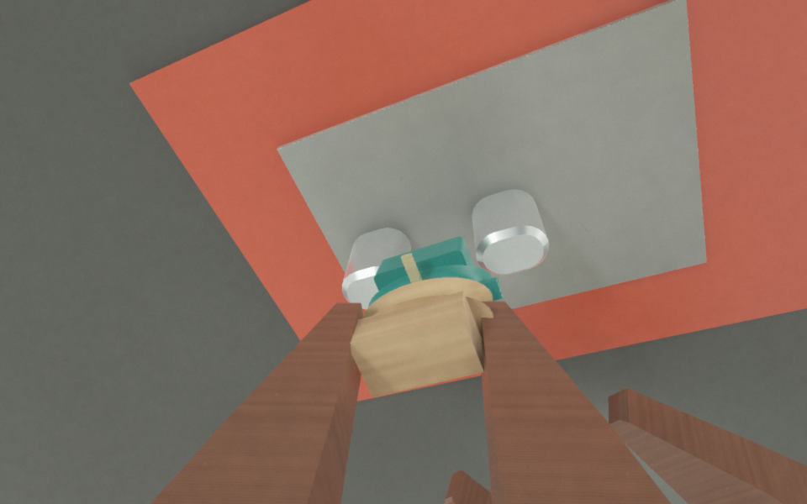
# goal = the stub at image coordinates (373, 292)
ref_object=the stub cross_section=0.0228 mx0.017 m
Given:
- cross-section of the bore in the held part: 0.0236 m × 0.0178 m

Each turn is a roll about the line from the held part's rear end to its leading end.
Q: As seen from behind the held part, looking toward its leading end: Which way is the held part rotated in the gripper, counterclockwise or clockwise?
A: counterclockwise
